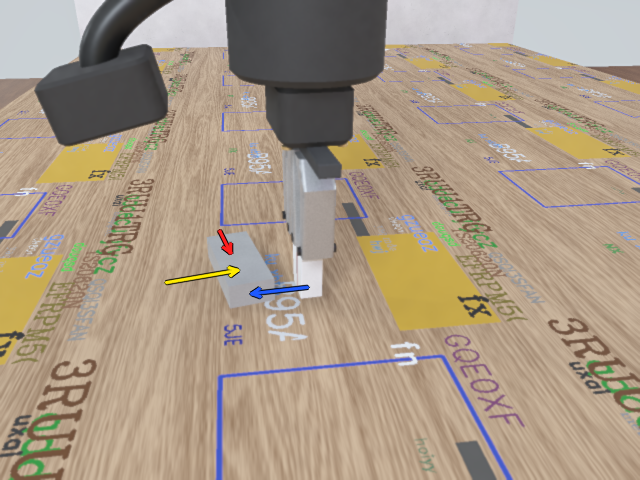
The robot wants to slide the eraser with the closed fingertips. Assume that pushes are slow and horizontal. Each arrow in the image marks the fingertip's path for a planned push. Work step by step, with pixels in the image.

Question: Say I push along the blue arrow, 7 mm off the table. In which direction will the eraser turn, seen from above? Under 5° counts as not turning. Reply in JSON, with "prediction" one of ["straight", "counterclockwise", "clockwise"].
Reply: Center of mass: [238, 266]
Path: [307, 287] to [251, 293]
Looking along the push, its line passes 31 mm left of the center of mass.
Pushing on the left turns it clockwise.
Answer: {"prediction": "clockwise"}
